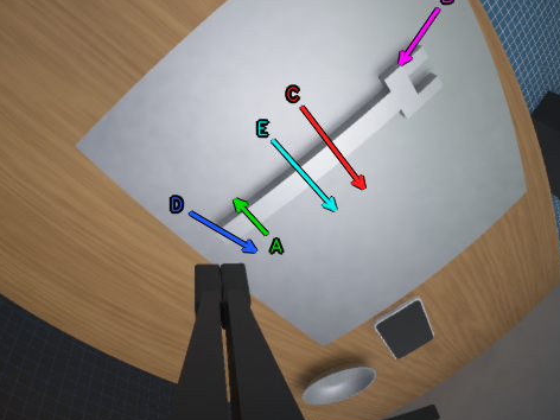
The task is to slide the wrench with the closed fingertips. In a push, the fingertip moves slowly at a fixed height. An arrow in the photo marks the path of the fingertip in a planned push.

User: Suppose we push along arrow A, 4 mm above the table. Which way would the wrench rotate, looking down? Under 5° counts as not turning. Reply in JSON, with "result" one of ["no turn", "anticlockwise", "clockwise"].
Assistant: {"result": "clockwise"}
